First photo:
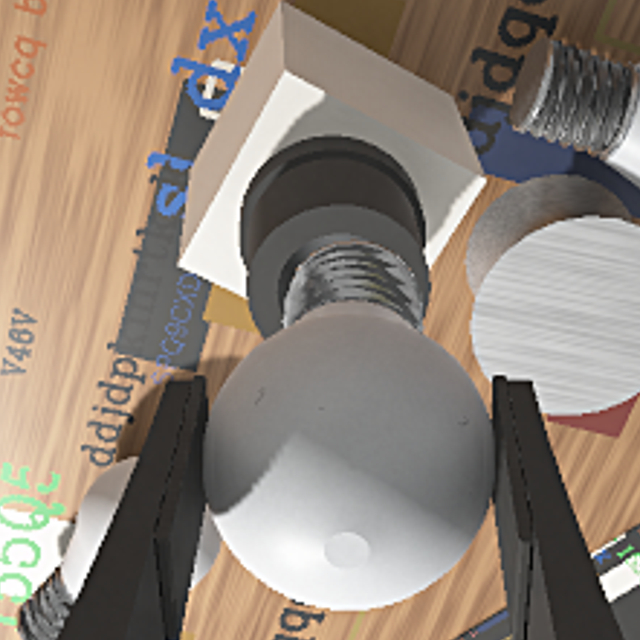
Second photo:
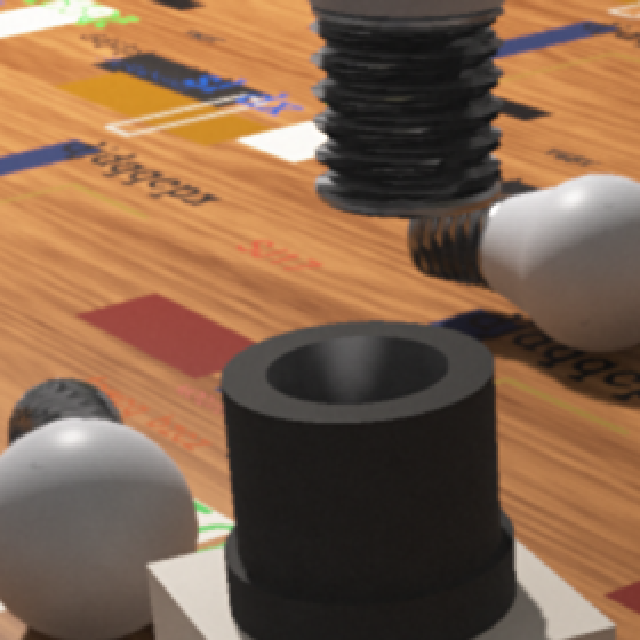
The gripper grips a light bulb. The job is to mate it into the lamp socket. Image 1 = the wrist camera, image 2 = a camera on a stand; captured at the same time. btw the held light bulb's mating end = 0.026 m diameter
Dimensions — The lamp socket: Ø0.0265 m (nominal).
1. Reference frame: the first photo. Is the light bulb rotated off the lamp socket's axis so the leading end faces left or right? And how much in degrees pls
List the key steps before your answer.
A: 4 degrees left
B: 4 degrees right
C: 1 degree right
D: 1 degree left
Leading end at (354, 299)
50 mm back along its center line: (349, 444)
If it were straight, that would be at (374, 443)
The difference has a component of 24.5 px left
At about 6.38 px/mm, that's 24.5 / 6.38 = 3.8 mm
Its rear end leans asin(3.8 / 50) = 4° that way, so its leading end points right
Final answer: B

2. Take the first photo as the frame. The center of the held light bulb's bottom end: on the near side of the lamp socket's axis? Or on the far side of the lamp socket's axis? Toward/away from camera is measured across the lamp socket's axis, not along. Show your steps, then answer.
The first photo: leading end at (354, 299), lamp socket at (339, 291)
The second photo: leading end at (408, 196), lamp socket at (357, 369)
Let g be the gap along the axis, d the offset away from the first photo's camera, and s the offset to the right in the first photo
s ≈ 2.8 mm
In the first photo it looks 1.8 mm out along the axis: 0.45 g + 0.89 d - 0.01 s = 1.8
In the second photo it looks 22.6 mm out along the axis: 0.93 g + 0.2 d - 0.31 s = 22.6
Solving: g = 27.8 mm, d = -12.0 mm
Final answer: Near side

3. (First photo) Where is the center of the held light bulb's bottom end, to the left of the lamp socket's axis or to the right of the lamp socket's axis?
Right
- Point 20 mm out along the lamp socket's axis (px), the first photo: (344, 336)
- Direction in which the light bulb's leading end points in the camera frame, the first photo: [0.00, -0.50, 0.86]
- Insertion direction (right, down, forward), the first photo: [-0.08, -0.50, 0.86]
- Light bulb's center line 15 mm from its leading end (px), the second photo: (407, 84)
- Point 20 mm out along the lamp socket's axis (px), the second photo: (348, 235)
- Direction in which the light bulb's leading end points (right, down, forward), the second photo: [0.00, 0.90, 0.43]
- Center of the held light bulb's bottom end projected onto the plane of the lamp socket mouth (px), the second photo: (419, 388)
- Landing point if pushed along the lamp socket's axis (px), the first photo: (346, 239)

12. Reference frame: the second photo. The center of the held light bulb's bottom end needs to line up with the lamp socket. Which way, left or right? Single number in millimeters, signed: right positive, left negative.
-8.6

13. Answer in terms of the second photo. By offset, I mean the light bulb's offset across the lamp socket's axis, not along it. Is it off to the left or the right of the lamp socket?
right
